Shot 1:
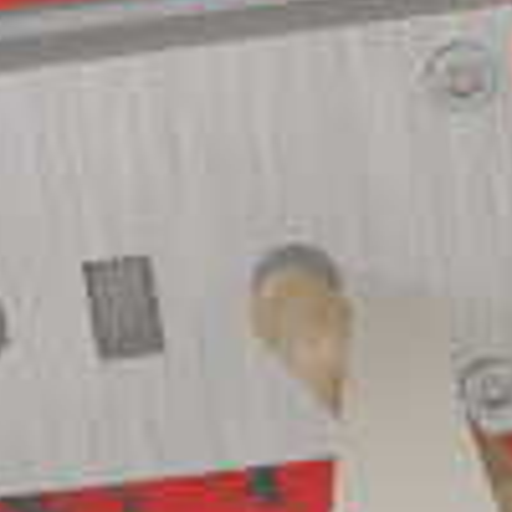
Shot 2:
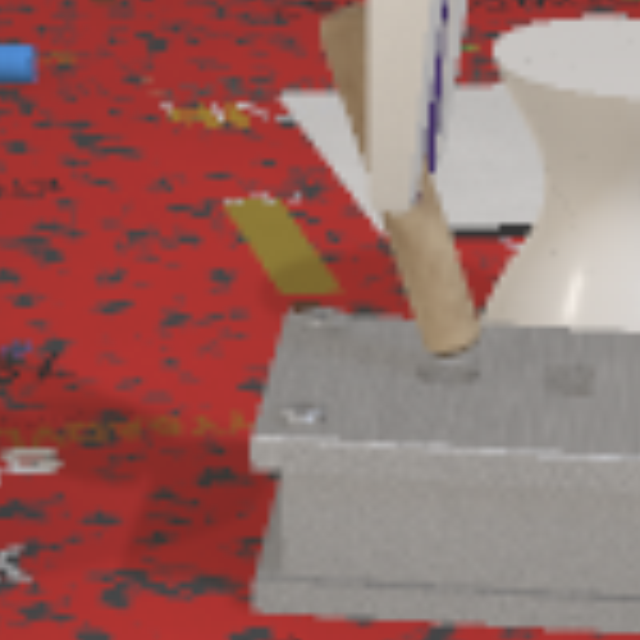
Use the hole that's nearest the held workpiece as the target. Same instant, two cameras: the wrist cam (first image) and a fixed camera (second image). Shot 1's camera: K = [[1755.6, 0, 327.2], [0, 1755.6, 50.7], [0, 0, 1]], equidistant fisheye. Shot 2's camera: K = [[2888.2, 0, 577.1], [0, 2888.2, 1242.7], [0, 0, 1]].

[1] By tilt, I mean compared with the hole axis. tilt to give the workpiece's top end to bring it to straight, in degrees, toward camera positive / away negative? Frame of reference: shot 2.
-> +4°
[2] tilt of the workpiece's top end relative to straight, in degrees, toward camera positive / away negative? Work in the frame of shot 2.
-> -4°
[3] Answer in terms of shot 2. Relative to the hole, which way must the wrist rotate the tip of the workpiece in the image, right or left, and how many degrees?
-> Left, 20 degrees
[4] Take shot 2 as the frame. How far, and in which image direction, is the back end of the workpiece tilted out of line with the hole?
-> 20° to the left
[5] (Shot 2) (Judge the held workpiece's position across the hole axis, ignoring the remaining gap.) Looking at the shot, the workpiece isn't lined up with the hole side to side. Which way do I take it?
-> Left
